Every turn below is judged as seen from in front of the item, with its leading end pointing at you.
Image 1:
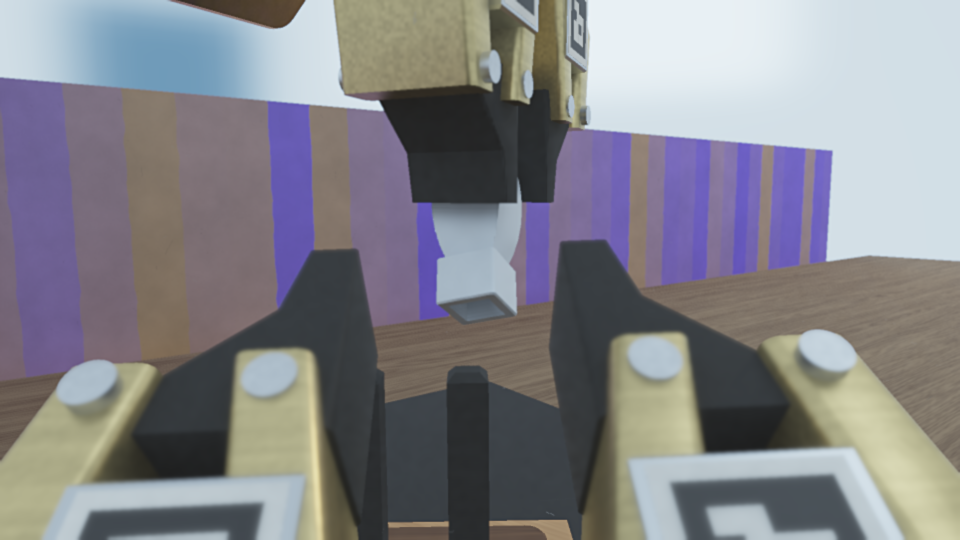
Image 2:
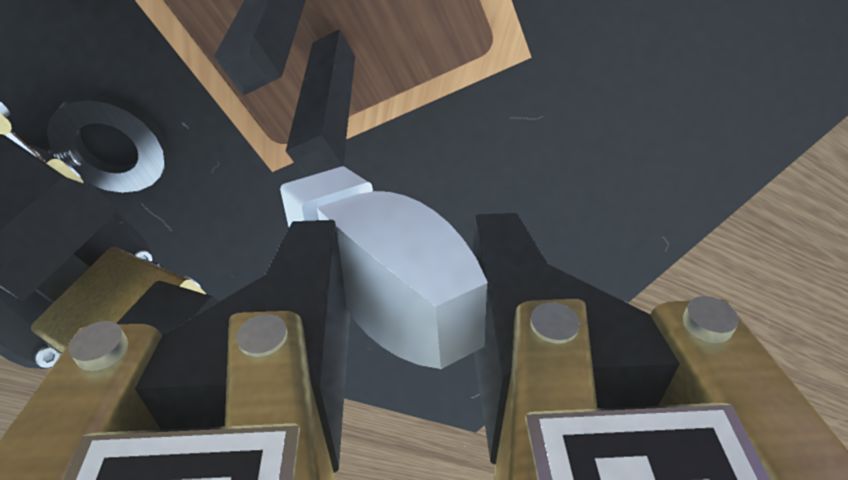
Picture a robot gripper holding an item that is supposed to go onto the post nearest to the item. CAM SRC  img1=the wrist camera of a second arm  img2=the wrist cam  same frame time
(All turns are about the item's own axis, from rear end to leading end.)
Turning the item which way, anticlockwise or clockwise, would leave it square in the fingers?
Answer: anticlockwise

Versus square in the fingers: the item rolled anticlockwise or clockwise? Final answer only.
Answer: clockwise
